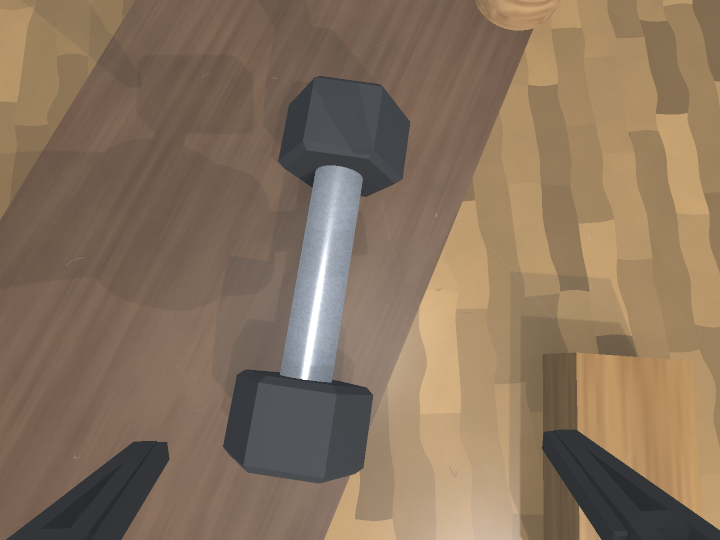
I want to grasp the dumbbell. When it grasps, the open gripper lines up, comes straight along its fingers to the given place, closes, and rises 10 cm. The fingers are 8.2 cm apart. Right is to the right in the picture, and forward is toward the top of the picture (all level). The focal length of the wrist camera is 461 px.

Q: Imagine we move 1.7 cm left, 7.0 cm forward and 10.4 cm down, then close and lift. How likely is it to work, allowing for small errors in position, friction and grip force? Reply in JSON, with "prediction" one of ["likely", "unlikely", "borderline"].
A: {"prediction": "unlikely"}

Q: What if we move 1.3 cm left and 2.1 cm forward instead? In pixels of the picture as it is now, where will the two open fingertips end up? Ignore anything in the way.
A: (120, 353) and (479, 344)

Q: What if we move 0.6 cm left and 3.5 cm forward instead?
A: (156, 292) and (506, 284)
